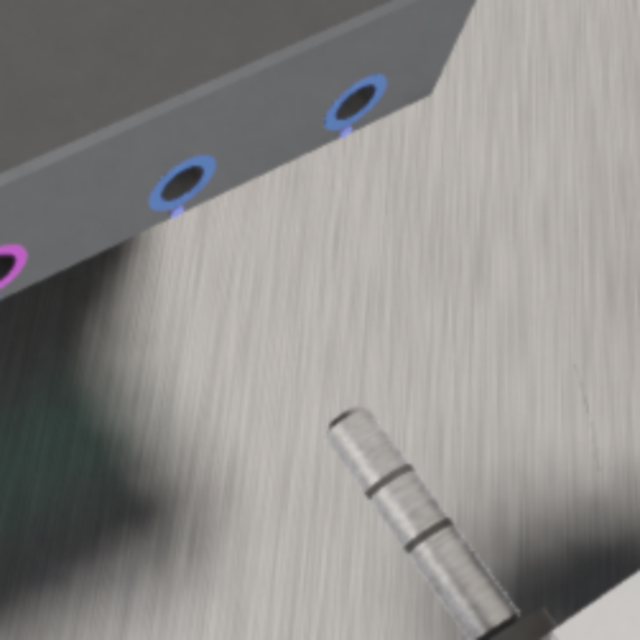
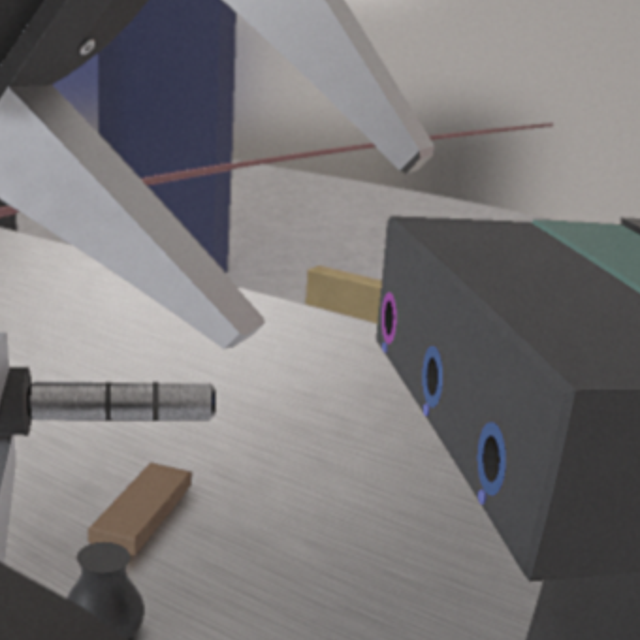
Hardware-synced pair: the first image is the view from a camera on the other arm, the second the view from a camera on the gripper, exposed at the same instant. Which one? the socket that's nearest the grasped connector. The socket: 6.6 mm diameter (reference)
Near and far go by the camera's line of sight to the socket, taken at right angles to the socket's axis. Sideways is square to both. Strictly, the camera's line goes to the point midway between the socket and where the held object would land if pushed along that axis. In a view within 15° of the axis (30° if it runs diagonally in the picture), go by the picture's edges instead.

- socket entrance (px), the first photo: [182, 183]
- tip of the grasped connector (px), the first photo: [343, 417]
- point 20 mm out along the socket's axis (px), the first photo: [272, 301]
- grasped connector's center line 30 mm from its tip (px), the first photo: [500, 635]
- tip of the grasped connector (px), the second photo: [215, 401]
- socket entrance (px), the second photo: [432, 376]
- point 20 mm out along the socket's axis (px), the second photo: [314, 376]
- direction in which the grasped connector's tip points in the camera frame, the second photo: [1.00, 0.00, 0.00]
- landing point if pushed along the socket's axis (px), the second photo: [429, 400]
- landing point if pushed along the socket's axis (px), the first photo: [179, 201]
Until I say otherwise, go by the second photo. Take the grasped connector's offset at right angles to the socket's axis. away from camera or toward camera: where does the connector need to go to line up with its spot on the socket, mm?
toward camera, 1.5 mm
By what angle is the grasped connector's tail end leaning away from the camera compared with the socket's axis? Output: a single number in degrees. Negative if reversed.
1.3
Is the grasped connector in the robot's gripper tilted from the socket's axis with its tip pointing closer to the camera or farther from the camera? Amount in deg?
closer, 1.3 degrees
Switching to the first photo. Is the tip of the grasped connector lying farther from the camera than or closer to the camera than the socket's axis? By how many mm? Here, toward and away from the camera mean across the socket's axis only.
farther, 3.8 mm
